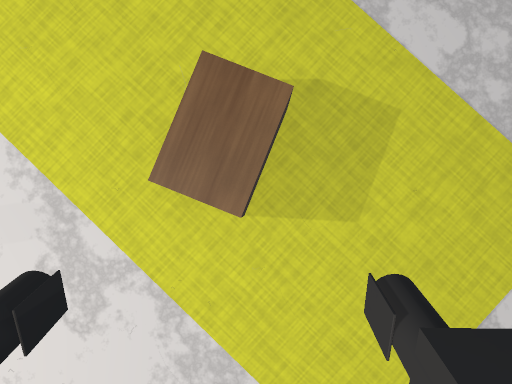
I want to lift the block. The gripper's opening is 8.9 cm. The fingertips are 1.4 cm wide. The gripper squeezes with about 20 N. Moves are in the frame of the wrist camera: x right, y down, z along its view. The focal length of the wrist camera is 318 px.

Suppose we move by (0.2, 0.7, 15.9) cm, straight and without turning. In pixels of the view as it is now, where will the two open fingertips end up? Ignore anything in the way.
(186, 237) and (298, 238)

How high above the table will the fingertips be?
-0.8 cm

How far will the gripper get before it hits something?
About 14.9 cm

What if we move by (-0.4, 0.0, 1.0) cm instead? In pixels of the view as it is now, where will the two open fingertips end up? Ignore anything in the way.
(69, 280) and (341, 282)
